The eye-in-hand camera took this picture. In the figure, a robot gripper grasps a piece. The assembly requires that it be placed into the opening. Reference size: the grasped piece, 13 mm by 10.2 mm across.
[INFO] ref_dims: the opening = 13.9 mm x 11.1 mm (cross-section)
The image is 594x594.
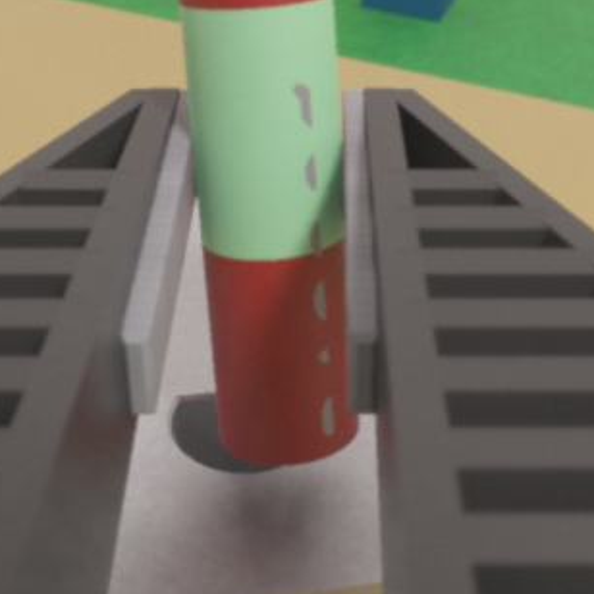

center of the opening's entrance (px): (241, 420)
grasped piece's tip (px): (289, 427)
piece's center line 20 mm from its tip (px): (273, 223)
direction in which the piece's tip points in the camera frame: [0.06, 0.97, 0.23]
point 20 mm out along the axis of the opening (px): (254, 248)
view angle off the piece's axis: 60.6°
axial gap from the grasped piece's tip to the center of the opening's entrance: 4.7 mm
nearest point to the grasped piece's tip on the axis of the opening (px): (244, 382)
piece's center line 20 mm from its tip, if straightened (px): (307, 244)
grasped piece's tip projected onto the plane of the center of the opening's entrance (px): (285, 466)
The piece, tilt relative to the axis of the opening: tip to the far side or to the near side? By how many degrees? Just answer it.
11.3° to the near side
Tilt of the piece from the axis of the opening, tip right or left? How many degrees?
8.8° right
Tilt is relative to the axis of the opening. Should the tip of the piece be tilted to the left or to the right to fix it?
The tip should be tilted to the left.
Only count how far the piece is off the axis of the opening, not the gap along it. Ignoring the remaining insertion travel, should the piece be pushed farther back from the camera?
Yes.
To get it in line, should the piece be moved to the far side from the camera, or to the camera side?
To the far side from the camera, 5.9 mm.
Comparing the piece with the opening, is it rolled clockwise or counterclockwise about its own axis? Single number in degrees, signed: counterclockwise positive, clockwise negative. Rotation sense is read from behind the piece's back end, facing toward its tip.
-15.1
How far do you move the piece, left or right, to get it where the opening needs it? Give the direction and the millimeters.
4.6 mm left
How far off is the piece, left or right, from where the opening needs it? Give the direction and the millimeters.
4.6 mm right
